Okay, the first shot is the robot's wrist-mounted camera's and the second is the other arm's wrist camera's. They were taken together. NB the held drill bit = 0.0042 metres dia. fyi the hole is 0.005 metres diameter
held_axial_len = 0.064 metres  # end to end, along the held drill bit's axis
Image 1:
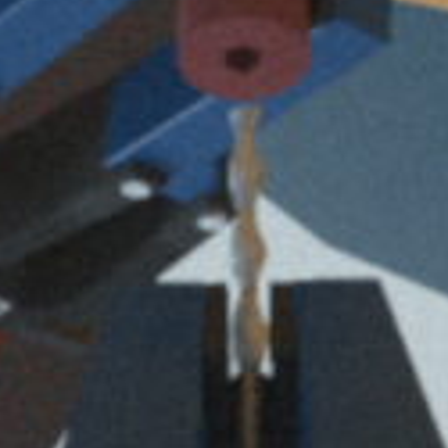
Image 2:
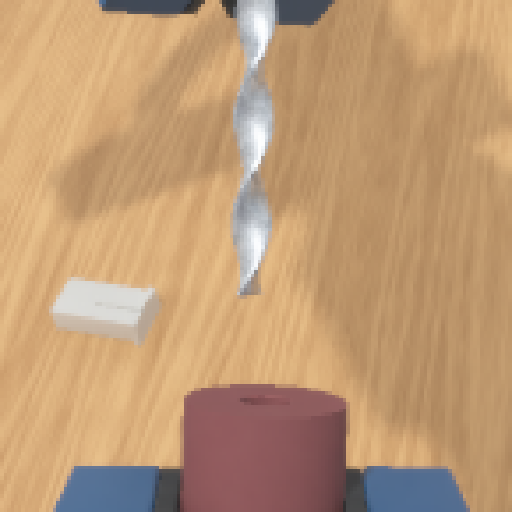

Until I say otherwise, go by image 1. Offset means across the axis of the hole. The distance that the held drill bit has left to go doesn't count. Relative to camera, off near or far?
Near
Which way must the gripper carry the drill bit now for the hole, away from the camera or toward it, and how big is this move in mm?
Away from the camera, 3.1 mm.
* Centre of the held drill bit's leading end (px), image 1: [245, 110]
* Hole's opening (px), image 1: [243, 60]
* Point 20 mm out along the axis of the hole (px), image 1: [246, 191]
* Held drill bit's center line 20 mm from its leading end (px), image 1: [248, 252]
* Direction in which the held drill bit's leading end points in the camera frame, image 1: [0.00, -0.79, 0.61]
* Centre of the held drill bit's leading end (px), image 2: [249, 293]
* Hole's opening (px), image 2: [265, 400]
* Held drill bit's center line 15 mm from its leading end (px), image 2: [252, 145]
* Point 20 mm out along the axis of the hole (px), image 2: [271, 201]
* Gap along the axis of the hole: 10.4 mm
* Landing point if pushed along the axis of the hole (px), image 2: [246, 394]
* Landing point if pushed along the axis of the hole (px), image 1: [243, 44]
